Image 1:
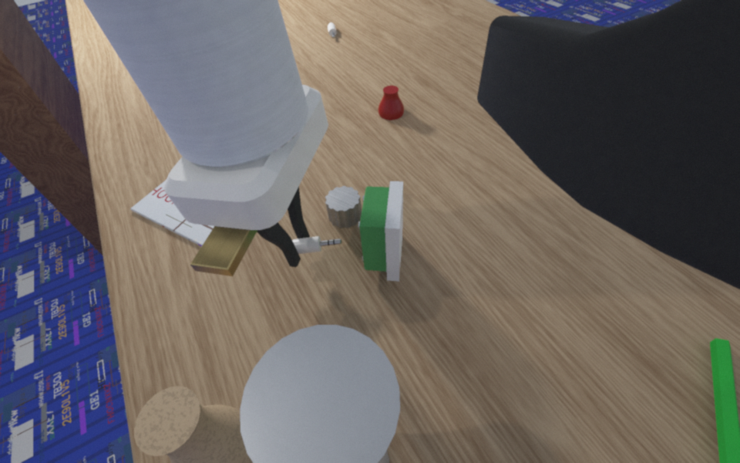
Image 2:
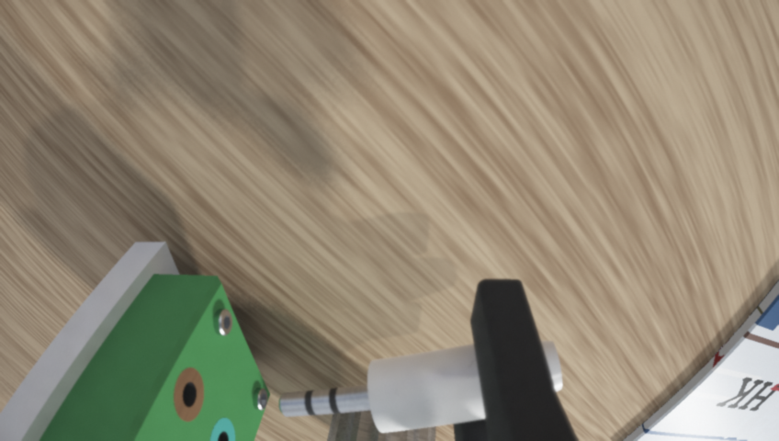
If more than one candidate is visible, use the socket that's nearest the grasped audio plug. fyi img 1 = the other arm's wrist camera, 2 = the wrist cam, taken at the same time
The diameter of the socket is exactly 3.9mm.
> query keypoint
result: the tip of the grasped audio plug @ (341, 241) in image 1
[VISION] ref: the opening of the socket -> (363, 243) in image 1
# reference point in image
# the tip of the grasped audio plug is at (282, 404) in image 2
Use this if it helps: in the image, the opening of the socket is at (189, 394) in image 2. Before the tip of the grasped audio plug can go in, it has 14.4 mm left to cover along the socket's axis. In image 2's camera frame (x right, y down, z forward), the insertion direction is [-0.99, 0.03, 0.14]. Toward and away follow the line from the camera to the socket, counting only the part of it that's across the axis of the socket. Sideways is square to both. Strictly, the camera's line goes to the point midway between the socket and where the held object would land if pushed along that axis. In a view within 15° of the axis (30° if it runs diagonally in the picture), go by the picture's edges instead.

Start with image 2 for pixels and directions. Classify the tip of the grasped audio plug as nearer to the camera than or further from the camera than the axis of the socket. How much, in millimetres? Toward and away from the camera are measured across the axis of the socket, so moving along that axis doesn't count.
Further, 2.0 mm
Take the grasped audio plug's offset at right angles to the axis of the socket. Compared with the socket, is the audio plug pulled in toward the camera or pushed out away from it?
Pushed out
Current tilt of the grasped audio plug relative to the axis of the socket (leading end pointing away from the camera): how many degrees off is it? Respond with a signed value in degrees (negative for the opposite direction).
+6
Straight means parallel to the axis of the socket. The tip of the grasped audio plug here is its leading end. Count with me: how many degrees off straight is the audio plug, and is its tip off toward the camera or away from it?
6 degrees, away from the camera.
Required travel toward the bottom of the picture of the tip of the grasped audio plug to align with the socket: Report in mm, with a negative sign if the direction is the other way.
+0.3
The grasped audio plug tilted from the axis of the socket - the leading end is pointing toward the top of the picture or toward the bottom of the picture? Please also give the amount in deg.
Down, 8 deg
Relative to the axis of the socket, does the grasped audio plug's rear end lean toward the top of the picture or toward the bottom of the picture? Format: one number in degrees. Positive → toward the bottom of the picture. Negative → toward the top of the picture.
-8
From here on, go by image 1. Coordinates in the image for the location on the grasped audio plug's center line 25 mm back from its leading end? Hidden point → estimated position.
(303, 245)
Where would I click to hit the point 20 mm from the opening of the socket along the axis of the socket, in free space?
(332, 241)
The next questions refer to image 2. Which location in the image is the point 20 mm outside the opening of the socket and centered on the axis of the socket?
(316, 410)
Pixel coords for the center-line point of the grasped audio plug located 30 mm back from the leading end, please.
(501, 376)
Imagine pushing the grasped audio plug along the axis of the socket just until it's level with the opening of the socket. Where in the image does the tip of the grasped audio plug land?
(196, 393)
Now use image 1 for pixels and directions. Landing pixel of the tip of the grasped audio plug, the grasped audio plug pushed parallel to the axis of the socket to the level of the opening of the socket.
(363, 242)
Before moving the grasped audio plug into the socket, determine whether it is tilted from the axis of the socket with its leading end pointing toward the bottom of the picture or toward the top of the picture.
Up
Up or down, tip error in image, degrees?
Up 10°
